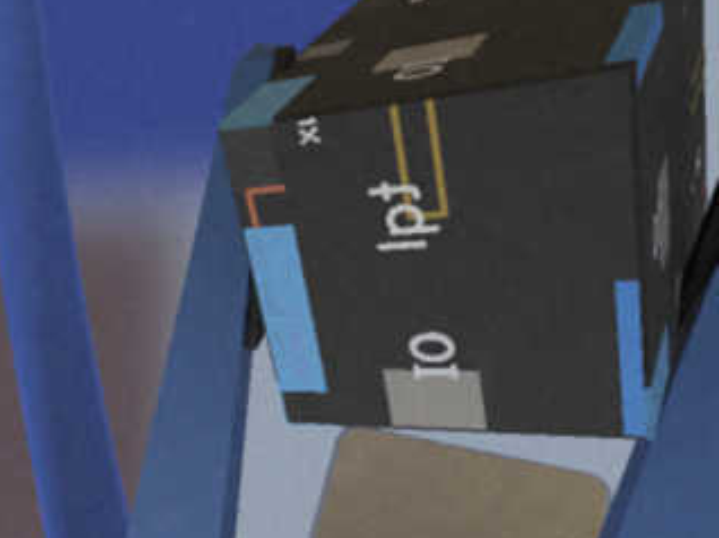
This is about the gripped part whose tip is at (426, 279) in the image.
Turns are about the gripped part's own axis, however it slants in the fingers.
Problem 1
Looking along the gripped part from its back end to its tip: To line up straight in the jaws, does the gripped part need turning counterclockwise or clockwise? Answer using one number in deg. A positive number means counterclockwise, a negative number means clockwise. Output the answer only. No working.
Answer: 17.1

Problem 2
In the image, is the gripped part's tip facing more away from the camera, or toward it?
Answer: Toward
